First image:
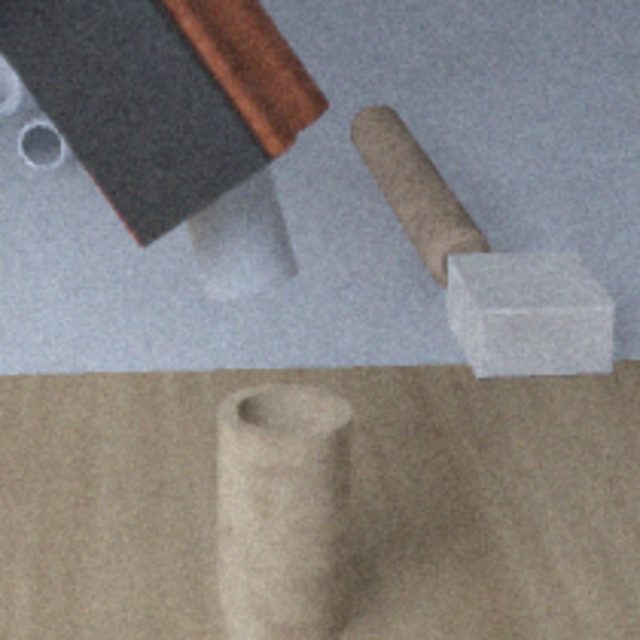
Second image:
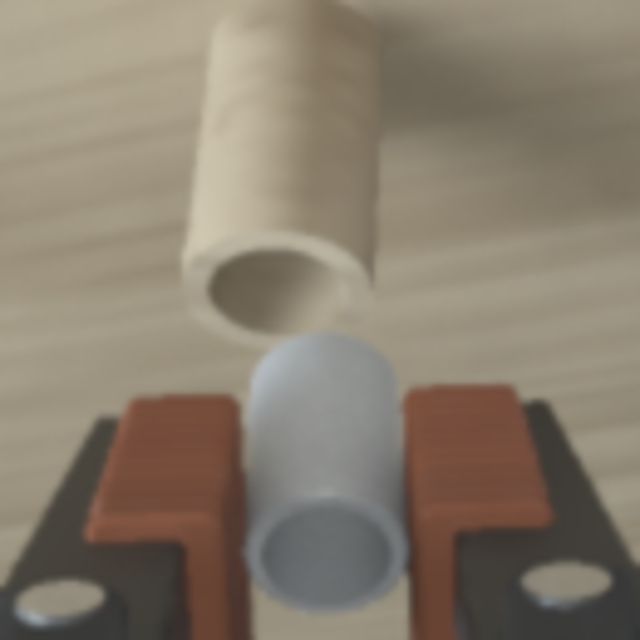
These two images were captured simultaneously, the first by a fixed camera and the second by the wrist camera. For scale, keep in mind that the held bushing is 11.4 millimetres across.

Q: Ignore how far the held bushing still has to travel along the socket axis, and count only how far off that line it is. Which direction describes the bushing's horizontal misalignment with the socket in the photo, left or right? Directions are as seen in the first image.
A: Left
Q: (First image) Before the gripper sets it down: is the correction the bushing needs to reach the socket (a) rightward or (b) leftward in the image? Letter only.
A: a
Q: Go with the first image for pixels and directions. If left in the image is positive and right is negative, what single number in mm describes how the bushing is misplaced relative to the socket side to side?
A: +3.9 mm
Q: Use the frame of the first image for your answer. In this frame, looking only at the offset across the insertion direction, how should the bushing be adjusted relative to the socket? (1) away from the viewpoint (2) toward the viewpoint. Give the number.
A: 2
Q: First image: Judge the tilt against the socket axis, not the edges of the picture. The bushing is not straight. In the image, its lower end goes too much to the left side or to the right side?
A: right
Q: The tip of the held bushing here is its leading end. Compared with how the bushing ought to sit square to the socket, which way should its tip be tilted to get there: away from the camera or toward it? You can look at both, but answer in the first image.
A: Away from the camera
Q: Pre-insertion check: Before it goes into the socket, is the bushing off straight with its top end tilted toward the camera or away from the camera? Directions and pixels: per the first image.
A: Its top end is tilted 8° away from the camera.
